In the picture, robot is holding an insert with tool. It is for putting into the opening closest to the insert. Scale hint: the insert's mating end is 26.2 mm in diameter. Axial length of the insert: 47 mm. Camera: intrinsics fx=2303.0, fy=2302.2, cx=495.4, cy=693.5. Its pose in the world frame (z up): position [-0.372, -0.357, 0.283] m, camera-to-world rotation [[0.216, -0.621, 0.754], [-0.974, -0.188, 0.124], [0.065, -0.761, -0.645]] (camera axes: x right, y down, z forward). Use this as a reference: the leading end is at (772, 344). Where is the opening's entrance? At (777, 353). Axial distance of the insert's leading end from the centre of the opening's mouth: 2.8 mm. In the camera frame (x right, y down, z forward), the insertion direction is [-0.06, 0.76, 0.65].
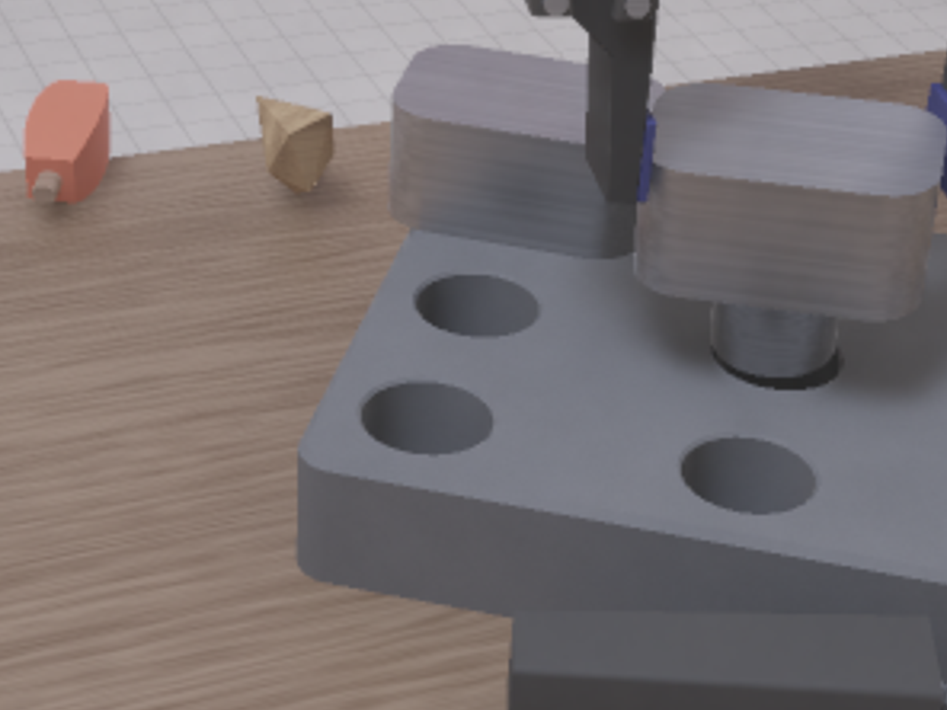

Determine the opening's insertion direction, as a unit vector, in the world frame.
[0.00, 0.00, -1.00]
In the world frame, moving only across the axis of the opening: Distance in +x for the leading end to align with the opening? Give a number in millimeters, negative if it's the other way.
1
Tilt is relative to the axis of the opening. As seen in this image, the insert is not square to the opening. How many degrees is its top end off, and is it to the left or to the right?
2.7 degrees, to the left
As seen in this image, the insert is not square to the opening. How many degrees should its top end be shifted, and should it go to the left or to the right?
2.7 degrees, to the right
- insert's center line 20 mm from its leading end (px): (781, 260)
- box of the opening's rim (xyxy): [714, 320, 840, 388]
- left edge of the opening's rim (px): (715, 344)
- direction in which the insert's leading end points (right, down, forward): [-0.01, 0.76, 0.65]
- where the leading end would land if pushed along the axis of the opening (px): (770, 356)
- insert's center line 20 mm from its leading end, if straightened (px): (786, 260)
